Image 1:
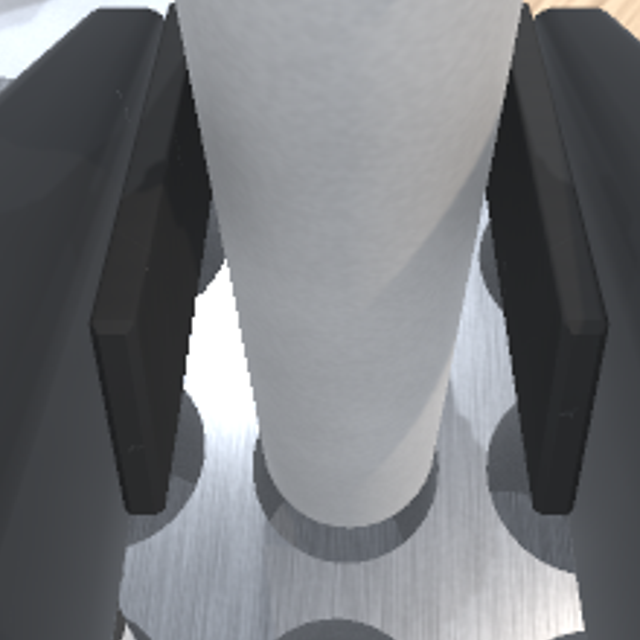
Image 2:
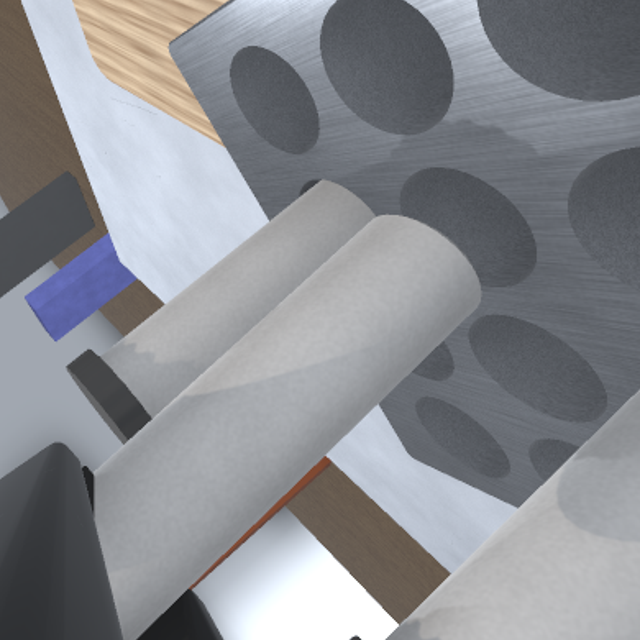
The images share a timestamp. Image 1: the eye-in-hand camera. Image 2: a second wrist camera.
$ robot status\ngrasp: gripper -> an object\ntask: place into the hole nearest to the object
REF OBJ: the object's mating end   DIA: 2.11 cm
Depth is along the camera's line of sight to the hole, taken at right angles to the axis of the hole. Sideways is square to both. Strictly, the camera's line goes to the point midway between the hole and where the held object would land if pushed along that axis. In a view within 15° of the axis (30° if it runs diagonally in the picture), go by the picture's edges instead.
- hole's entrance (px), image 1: (345, 463)
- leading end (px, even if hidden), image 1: (349, 439)
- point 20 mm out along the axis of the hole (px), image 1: (353, 410)
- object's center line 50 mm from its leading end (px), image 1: (349, 256)
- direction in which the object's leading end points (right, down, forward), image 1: [0.00, 0.60, 0.80]
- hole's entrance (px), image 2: (462, 229)
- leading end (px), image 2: (423, 261)
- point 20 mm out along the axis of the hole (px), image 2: (376, 302)
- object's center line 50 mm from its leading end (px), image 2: (200, 470)
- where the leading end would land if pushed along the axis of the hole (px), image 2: (461, 229)
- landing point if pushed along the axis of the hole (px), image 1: (345, 462)

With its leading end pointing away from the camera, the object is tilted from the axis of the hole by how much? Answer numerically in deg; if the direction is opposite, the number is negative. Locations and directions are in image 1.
0

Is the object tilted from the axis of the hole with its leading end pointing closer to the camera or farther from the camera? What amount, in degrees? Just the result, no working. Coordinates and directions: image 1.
0 deg

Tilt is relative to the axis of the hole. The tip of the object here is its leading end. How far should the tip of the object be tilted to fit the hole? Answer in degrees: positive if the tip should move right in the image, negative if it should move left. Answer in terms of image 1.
-3°

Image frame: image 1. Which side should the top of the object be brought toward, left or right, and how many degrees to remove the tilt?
Right, 3°

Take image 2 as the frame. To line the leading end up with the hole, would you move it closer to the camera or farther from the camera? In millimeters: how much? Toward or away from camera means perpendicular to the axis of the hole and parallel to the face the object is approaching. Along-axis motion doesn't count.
closer, 0.1 mm

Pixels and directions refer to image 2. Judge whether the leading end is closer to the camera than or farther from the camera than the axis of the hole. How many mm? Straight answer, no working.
farther, 0.1 mm
